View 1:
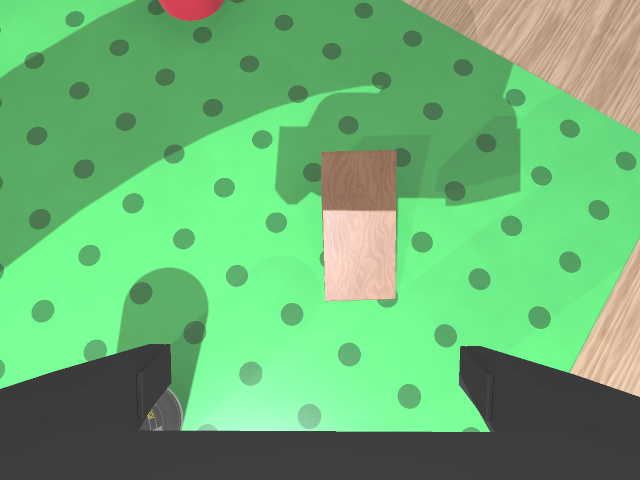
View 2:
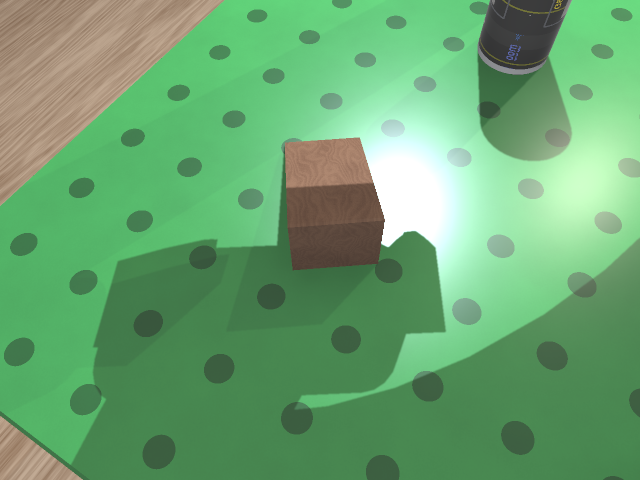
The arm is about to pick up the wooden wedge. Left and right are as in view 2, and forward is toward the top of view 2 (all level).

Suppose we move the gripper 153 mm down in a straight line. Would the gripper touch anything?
No
